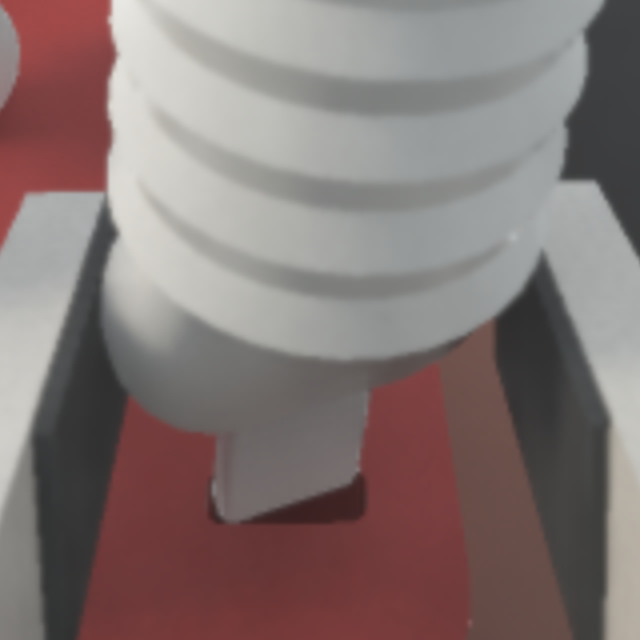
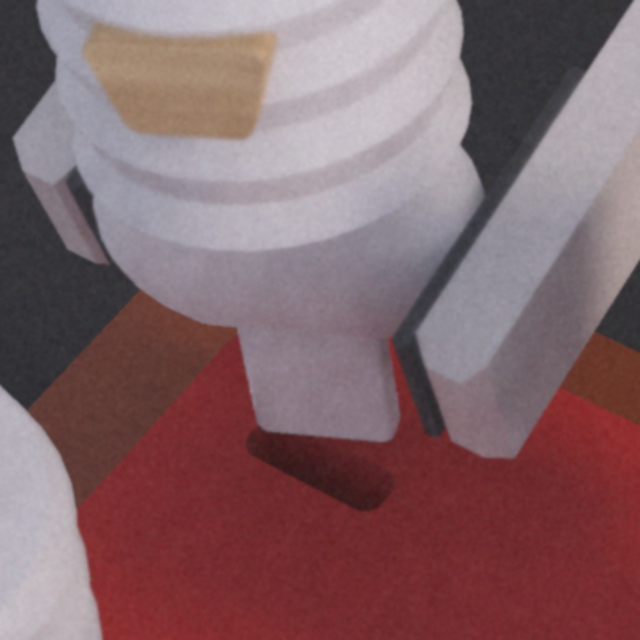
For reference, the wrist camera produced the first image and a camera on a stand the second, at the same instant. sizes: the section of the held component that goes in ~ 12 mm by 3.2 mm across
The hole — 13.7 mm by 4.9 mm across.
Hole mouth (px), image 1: (286, 494)
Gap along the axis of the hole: 3.6 mm
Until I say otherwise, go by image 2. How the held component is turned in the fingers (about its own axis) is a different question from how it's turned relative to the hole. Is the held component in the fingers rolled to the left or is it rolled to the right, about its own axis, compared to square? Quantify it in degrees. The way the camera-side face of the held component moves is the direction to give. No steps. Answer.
Right, 21.1 deg
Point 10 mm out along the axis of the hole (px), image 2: (313, 388)
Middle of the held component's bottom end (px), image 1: (284, 485)
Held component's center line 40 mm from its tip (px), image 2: (259, 51)
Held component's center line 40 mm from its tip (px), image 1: (336, 99)
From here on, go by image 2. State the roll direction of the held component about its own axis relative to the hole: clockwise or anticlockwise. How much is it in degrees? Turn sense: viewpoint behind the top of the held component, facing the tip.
Anticlockwise, 21.2 deg
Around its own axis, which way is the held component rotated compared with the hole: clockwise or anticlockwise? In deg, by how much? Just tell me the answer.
Anticlockwise, 21.2 deg
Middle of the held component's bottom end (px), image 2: (329, 423)
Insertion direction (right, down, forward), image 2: [0.03, 0.65, 0.76]
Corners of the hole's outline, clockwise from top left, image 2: (270, 409), (403, 477), (371, 517), (237, 448)
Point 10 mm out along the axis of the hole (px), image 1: (283, 412)
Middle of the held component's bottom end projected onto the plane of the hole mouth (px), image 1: (286, 514)
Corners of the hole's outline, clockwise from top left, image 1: (206, 468), (365, 465), (369, 522), (203, 525)
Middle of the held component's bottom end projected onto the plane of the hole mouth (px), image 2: (331, 449)
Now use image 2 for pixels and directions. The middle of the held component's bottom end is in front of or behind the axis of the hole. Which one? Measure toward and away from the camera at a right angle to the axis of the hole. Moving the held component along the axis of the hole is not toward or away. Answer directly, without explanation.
Behind
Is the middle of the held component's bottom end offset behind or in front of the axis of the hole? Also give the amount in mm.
Behind, 1.3 mm
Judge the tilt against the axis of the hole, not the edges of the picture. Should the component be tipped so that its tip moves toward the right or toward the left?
Its tip should move toward the left.
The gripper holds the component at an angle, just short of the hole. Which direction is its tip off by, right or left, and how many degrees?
Right, 4.1 degrees
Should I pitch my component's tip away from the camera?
Yes.
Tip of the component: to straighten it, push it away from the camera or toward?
Away
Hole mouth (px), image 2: (320, 462)
